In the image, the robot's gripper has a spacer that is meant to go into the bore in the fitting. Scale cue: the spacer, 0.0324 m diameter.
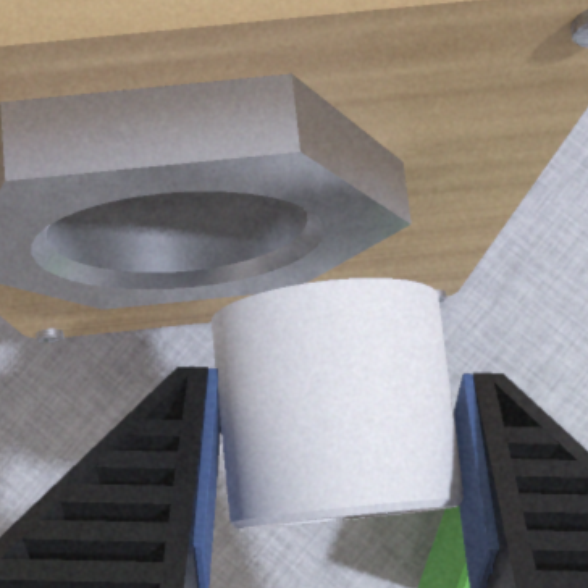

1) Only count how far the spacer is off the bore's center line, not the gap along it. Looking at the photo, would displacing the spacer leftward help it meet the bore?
Yes
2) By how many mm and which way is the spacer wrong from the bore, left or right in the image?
18.7 mm right
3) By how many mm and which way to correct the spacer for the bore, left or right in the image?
18.7 mm left
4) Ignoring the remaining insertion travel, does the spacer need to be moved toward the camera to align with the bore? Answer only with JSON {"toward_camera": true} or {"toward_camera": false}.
{"toward_camera": true}
